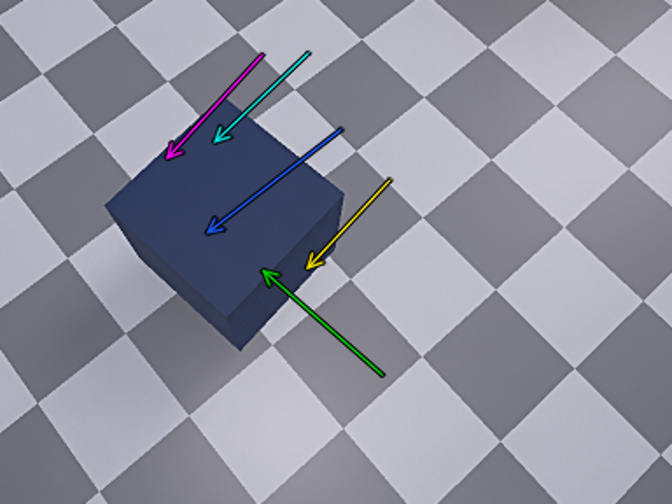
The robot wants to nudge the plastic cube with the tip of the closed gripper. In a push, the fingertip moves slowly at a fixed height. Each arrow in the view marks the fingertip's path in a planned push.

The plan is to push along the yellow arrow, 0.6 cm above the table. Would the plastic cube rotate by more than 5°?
Yes.
